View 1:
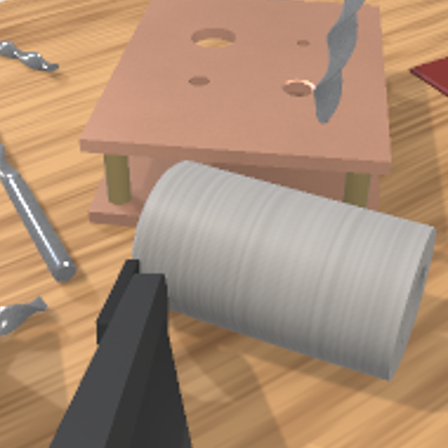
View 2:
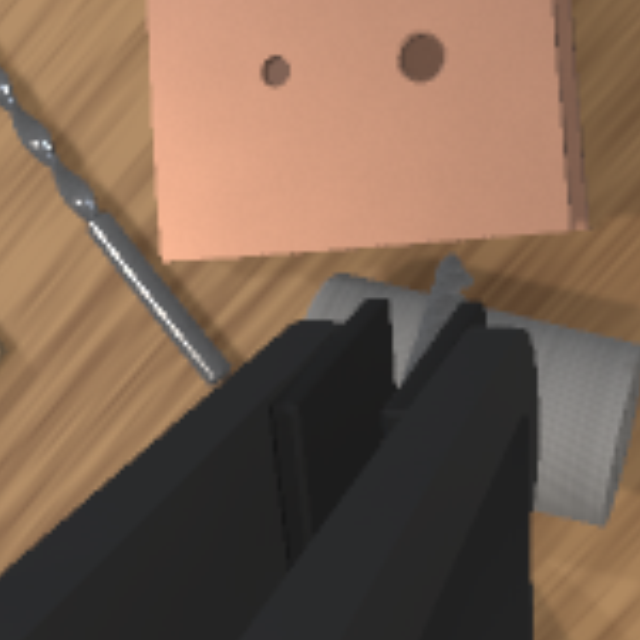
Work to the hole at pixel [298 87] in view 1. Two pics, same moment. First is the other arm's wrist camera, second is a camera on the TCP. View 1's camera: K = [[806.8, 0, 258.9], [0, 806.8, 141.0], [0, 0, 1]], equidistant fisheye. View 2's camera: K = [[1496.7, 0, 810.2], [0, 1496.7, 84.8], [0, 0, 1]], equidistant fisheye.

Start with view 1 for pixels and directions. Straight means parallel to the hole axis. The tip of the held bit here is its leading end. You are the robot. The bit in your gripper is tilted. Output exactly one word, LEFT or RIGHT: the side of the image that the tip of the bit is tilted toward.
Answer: LEFT

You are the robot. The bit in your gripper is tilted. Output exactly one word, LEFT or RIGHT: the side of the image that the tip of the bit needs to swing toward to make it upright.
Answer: RIGHT

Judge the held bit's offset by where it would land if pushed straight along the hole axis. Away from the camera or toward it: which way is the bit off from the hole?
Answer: toward

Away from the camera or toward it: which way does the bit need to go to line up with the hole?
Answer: away

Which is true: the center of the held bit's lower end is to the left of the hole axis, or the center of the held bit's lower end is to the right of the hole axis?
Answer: Right

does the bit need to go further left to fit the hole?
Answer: yes

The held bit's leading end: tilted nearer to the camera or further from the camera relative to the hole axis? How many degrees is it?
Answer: 12 degrees further

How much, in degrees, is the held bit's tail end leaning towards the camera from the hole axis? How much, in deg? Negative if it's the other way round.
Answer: 12
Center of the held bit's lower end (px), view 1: (321, 114)
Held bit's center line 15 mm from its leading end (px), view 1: (339, 49)
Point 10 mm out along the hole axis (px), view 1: (300, 46)
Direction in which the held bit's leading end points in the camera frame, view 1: [-0.14, 0.69, 0.71]
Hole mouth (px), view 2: (421, 57)
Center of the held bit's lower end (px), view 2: (456, 270)
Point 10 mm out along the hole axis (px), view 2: (403, 48)
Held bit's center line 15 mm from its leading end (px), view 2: (448, 298)
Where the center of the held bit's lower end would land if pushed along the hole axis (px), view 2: (474, 267)
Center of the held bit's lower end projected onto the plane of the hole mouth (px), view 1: (317, 169)

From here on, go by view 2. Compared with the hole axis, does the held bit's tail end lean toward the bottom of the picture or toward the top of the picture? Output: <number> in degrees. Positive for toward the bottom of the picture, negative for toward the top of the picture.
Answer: 11

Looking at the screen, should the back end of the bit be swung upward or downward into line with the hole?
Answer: upward
